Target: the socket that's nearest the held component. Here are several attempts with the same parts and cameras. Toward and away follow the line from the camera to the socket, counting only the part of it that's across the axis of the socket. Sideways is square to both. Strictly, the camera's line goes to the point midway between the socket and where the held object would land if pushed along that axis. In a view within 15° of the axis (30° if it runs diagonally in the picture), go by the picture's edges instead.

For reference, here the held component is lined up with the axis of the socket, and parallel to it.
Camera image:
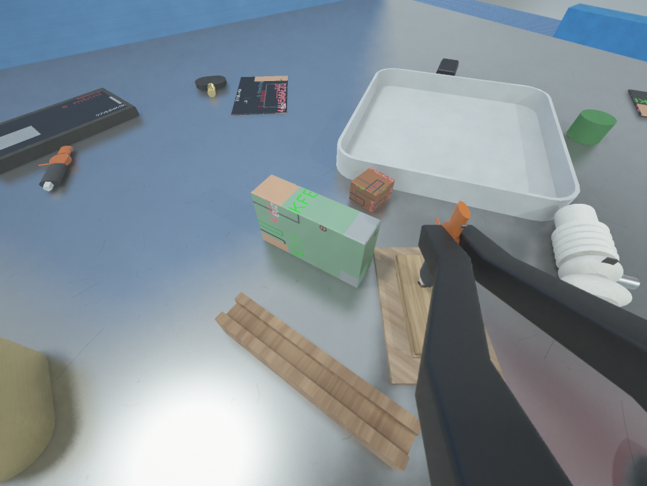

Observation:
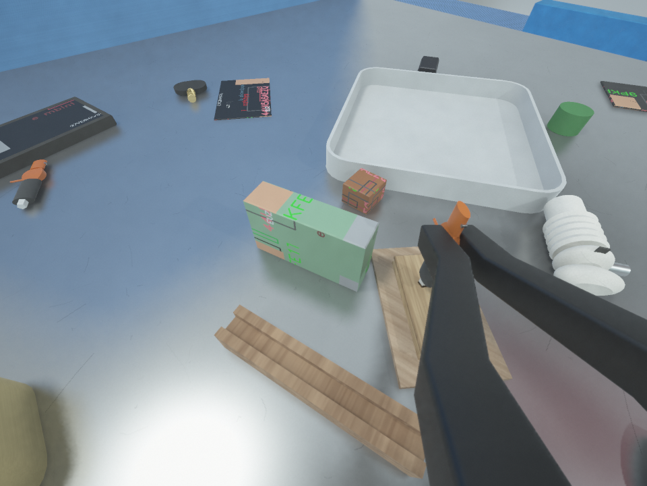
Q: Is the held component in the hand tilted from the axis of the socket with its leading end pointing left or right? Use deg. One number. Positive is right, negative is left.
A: 0

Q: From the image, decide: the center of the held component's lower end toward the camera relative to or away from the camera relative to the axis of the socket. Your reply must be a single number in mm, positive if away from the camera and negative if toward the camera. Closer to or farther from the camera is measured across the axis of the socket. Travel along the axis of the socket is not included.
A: 0.1

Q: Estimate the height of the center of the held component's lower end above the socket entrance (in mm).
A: 0.8

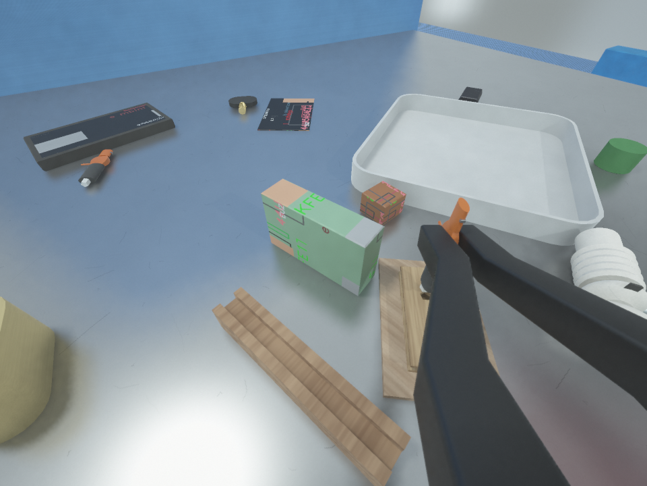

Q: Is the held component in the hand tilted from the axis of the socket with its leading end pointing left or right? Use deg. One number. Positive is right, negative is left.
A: 0

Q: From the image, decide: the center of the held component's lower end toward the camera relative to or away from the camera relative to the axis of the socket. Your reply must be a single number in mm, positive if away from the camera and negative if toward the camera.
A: 2.1

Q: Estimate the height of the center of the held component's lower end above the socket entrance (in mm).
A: 1.8

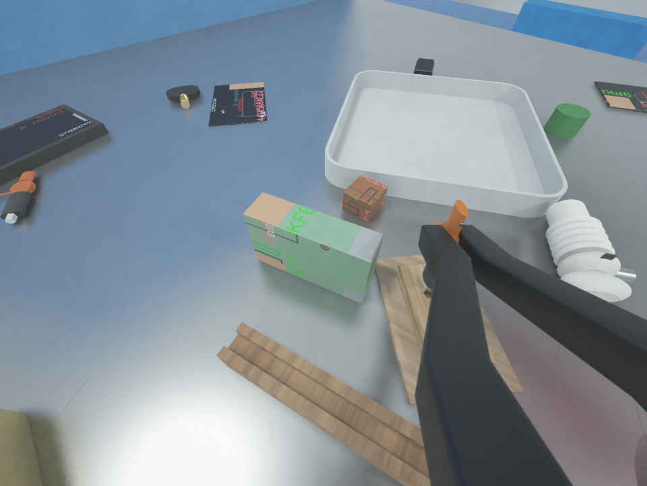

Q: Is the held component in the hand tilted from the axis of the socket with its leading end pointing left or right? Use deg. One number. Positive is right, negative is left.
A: 3

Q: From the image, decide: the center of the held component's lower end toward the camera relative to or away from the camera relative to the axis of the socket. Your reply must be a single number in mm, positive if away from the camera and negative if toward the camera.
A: 3.1

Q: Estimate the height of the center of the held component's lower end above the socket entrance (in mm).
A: 1.9

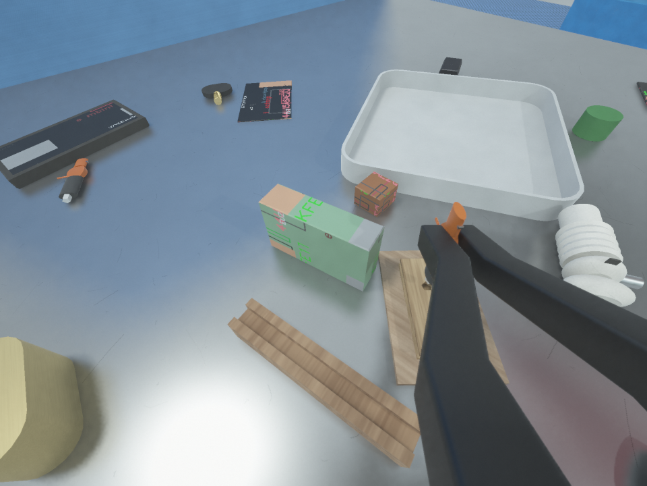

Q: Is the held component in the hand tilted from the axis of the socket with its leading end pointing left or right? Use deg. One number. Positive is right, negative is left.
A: 2

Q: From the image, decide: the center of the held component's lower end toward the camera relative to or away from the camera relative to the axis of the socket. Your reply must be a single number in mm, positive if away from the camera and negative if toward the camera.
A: -0.1

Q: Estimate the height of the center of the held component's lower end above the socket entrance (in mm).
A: 6.2

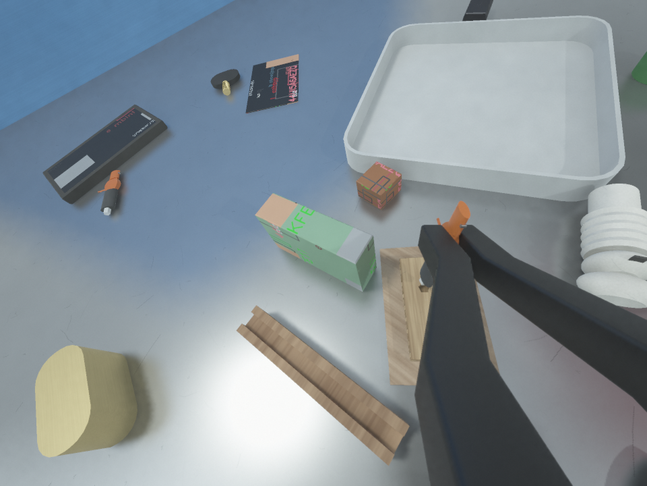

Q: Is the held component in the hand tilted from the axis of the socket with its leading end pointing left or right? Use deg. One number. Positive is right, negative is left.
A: -7

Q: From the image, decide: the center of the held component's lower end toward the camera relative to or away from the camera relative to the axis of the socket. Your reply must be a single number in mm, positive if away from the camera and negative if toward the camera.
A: 0.9

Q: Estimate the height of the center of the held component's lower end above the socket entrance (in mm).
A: 5.9

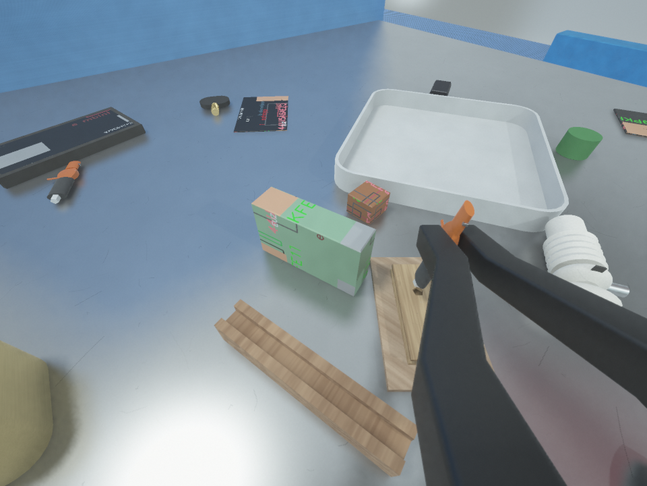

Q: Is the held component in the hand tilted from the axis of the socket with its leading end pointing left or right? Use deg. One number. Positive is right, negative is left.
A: -6

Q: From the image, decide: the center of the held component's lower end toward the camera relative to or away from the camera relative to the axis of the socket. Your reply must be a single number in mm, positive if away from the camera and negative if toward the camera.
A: -1.5

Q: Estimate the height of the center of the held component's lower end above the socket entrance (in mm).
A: 7.5

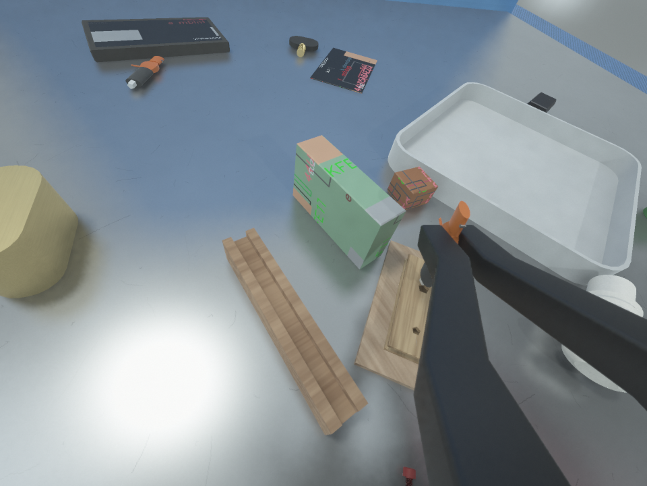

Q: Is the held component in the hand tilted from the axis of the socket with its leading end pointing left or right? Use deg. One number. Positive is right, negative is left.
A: 7

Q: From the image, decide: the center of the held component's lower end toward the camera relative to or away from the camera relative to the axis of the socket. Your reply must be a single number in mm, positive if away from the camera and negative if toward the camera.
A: 2.4

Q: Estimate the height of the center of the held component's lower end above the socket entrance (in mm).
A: 1.2
